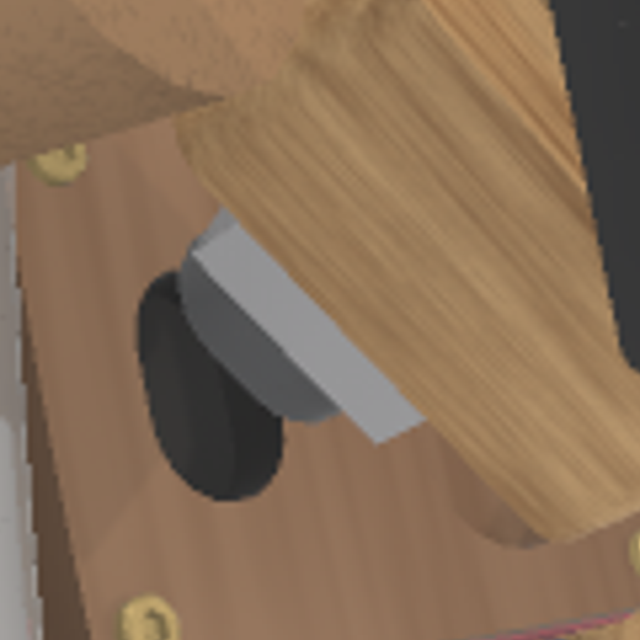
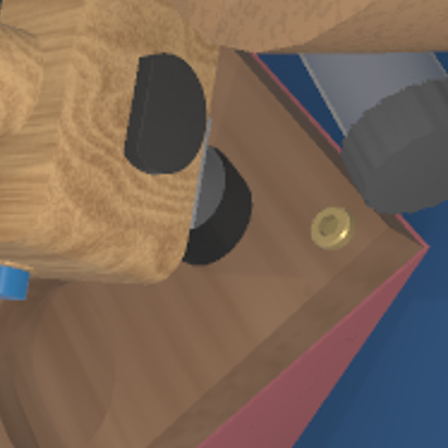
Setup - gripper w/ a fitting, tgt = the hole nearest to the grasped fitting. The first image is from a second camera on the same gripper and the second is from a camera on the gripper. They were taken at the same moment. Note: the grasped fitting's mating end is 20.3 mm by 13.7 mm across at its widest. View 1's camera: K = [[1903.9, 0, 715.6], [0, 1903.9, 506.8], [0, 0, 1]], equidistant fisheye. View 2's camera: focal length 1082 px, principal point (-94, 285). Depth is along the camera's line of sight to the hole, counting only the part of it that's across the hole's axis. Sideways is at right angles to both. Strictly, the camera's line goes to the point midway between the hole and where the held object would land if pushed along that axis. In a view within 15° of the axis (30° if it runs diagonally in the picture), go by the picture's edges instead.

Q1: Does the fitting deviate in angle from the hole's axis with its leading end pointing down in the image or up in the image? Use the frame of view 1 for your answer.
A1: Down
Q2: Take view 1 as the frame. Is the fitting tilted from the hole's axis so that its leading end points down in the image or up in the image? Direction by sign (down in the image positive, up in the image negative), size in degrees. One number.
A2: 4
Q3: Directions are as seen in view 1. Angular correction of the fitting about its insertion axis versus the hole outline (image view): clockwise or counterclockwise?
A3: clockwise
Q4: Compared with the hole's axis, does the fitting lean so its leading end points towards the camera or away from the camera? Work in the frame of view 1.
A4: Towards
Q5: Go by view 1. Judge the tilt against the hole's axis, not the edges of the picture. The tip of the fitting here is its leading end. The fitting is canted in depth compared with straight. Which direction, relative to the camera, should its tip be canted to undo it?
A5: Away from the camera
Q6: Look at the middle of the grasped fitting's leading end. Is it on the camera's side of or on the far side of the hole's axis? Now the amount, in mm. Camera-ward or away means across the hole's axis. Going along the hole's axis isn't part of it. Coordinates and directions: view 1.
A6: 0 mm
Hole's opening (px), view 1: (211, 383)
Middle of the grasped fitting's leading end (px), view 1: (260, 329)
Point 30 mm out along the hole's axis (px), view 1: (437, 278)
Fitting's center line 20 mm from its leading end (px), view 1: (418, 235)
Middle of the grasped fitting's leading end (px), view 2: (172, 189)
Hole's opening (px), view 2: (199, 204)
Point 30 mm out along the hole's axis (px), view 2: (65, 135)
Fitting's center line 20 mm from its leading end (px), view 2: (80, 154)
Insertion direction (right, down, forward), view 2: [0.79, 0.29, 0.55]
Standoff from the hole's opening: 9 mm
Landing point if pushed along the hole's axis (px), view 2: (209, 209)
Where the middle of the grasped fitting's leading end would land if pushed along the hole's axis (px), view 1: (198, 360)
